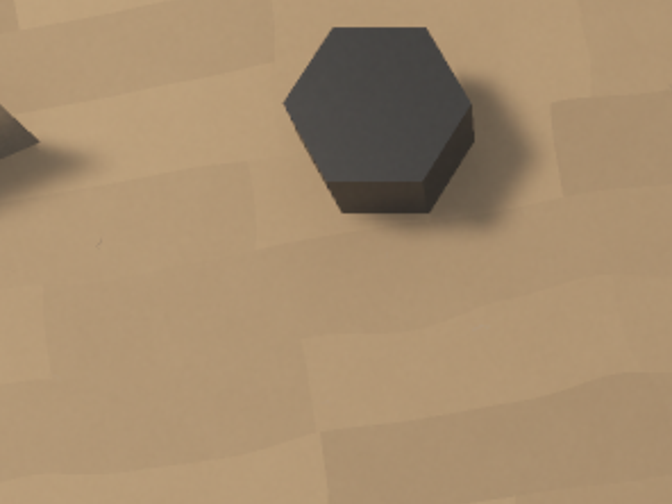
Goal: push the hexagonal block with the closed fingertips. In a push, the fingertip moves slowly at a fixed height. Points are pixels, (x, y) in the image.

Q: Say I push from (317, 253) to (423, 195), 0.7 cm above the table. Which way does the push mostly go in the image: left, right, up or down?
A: right

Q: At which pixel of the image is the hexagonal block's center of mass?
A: (382, 122)

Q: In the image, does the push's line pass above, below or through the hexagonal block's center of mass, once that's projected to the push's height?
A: Below it

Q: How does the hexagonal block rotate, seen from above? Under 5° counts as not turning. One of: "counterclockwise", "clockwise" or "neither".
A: counterclockwise
